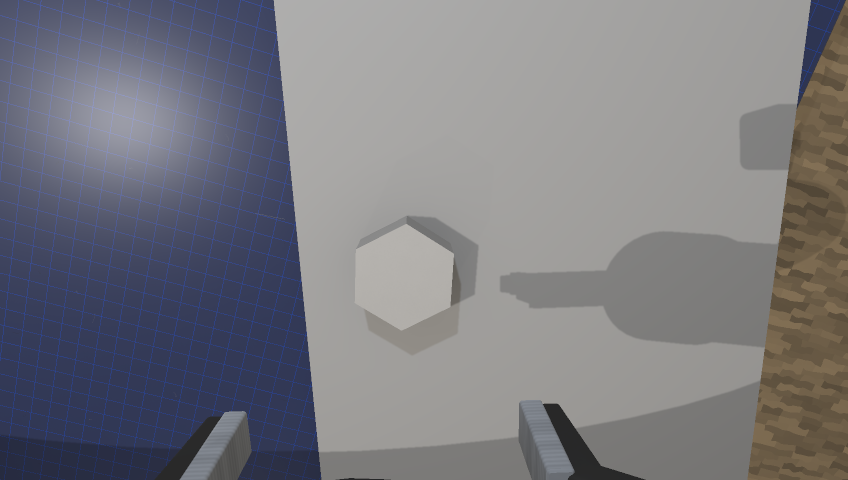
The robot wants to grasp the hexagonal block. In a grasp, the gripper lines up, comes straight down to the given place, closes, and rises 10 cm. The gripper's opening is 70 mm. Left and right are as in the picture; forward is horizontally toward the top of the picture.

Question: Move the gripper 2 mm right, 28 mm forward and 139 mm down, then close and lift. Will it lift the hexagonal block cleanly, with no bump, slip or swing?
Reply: No.
